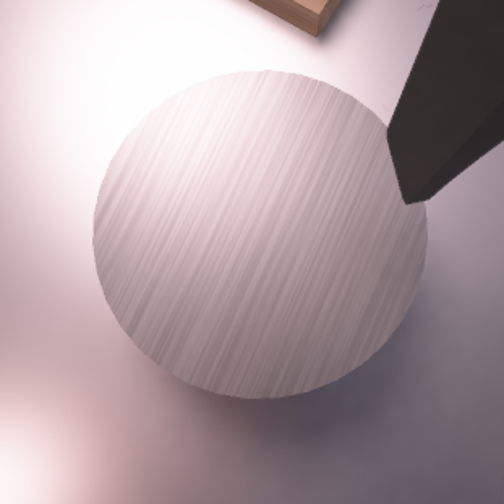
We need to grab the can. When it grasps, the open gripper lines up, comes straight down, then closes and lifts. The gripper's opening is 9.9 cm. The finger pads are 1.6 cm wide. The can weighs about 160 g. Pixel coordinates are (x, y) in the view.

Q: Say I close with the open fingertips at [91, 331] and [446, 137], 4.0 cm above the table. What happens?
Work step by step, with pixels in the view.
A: Way in: clear.
Between the pads: nothing. They close 0.5 cm short of it.
Answer: The fingers miss it, and close on air.
